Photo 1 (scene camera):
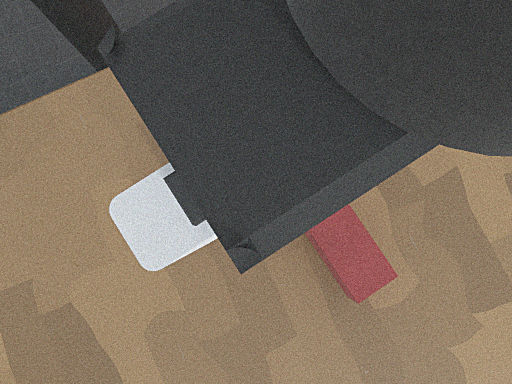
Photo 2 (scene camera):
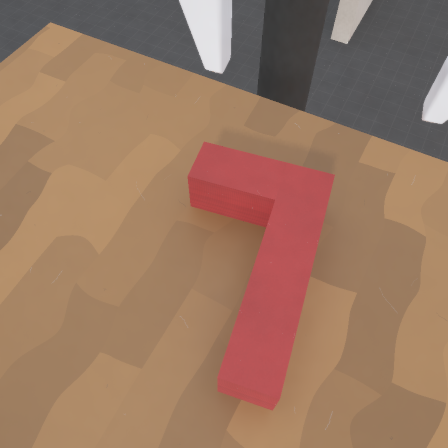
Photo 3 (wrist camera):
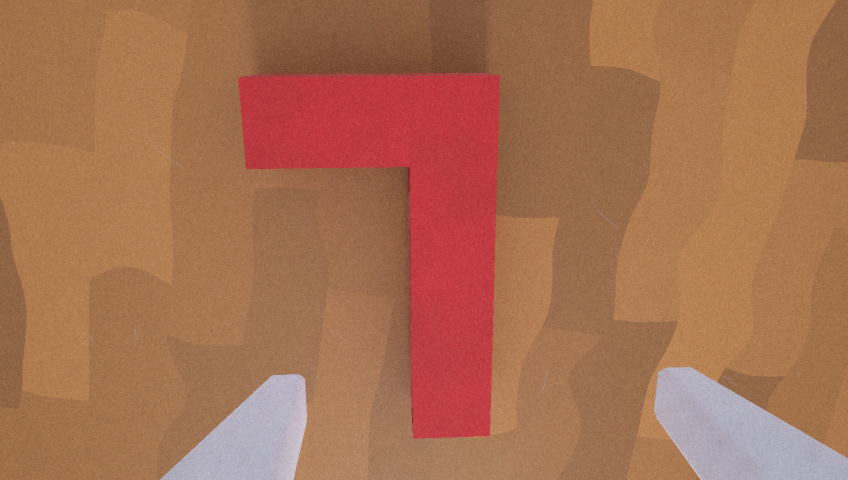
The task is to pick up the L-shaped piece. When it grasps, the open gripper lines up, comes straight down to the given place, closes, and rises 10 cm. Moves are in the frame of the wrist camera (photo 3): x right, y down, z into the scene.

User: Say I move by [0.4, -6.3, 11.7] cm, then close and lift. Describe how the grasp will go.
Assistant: A finger hits the L-shaped piece on the way in.
